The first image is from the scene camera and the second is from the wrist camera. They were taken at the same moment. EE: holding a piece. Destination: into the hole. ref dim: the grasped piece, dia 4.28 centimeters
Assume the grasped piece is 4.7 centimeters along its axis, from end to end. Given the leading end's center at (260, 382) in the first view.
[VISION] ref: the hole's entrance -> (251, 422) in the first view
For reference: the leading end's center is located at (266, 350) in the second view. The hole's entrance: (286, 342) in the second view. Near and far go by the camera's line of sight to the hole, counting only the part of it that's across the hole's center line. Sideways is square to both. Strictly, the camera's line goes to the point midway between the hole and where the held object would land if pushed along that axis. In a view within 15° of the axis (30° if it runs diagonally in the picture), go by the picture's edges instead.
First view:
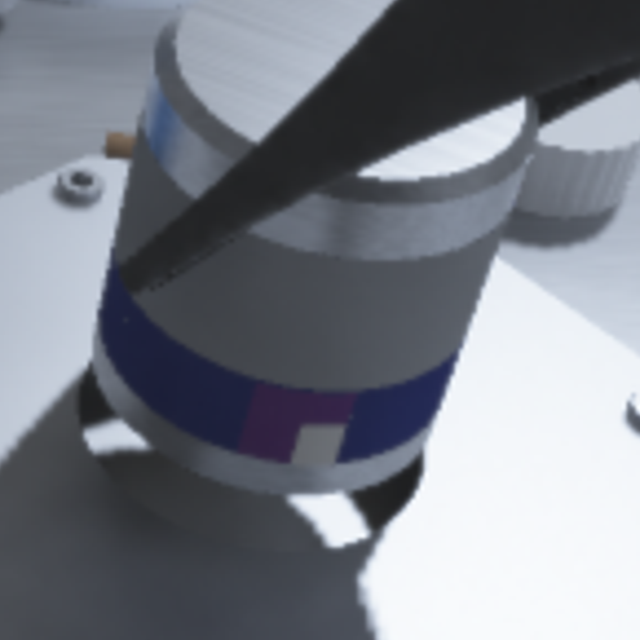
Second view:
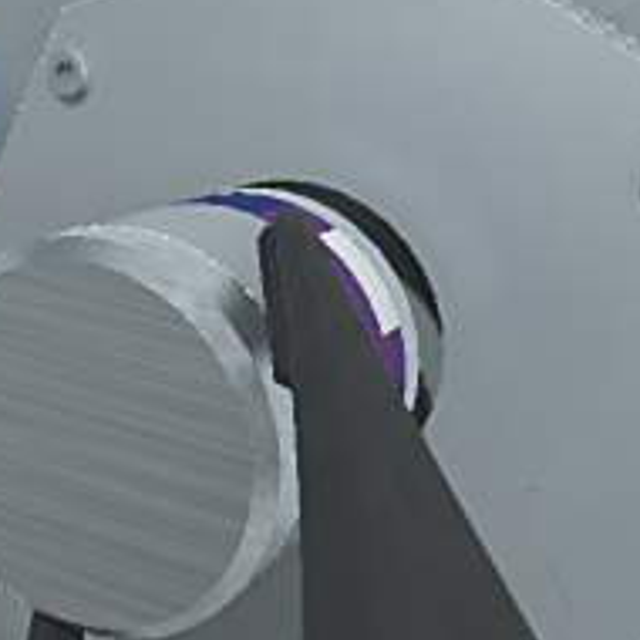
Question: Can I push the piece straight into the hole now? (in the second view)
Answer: Yes. It's lined up and straight, so push it straight in.
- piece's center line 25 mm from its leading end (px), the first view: (305, 226)
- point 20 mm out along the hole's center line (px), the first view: (285, 302)
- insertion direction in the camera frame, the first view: [-0.08, 0.75, 0.66]
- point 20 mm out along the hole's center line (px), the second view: (223, 376)
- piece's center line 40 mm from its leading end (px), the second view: (114, 431)
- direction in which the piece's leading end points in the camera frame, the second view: [0.47, -0.27, 0.84]
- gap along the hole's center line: 6.5 mm
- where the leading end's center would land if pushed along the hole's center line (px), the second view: (285, 340)
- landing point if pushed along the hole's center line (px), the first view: (250, 420)

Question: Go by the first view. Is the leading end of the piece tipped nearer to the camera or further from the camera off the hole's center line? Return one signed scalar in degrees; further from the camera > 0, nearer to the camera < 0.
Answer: 0
